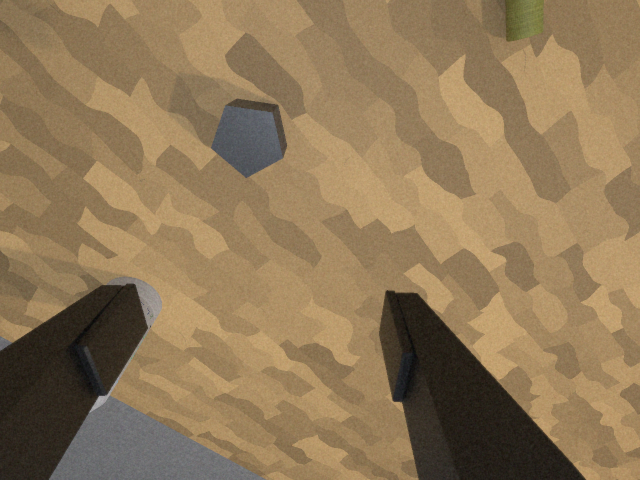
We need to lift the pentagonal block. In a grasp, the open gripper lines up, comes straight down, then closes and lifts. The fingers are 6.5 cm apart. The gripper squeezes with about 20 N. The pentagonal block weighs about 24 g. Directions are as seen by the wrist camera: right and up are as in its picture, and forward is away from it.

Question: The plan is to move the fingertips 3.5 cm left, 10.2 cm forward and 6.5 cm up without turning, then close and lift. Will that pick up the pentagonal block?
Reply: Yes.

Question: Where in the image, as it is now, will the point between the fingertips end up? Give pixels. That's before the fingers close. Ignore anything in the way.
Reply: [232, 159]

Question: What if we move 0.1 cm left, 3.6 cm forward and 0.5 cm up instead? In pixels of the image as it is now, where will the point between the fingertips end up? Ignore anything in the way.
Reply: [276, 277]

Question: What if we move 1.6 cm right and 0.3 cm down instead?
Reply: [321, 321]

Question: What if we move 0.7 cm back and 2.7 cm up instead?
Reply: [258, 209]
